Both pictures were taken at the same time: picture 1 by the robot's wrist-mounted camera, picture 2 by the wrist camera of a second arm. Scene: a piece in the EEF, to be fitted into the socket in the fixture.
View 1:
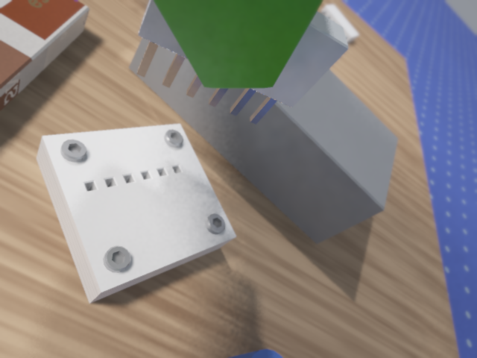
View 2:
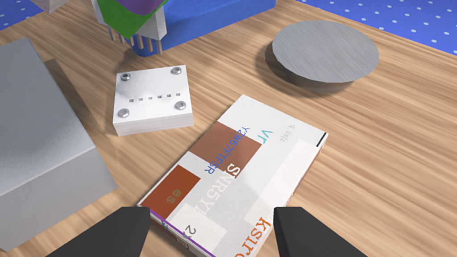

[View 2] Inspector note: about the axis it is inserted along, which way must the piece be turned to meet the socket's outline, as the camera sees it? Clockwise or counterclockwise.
counterclockwise
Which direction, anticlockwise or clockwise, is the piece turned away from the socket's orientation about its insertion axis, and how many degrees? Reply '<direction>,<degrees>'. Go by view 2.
clockwise,33
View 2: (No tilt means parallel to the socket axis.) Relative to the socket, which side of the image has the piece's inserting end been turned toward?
Left
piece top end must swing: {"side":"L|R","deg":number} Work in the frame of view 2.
{"side":"L","deg":2}
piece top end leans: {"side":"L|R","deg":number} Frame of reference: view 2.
{"side":"R","deg":2}
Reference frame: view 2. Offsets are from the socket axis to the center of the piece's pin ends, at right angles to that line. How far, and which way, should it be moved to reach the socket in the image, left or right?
2.0 mm right
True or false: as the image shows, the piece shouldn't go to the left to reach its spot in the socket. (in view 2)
True
